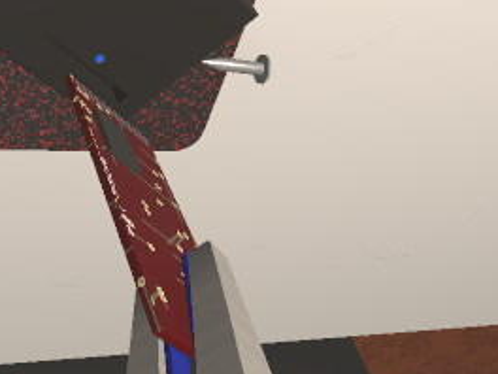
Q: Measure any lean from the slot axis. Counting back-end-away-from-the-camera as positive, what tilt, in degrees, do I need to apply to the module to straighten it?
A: 8 degrees
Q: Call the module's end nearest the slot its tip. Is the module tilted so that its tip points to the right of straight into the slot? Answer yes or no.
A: no
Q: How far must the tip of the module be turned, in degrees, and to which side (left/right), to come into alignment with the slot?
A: 3 degrees, right
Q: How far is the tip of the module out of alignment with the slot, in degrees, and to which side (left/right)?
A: 3 degrees, left
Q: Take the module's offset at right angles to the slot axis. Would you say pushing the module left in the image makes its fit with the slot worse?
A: No
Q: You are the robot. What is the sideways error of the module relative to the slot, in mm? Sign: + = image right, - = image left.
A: +2 mm
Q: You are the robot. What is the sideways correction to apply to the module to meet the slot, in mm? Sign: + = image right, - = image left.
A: -2 mm
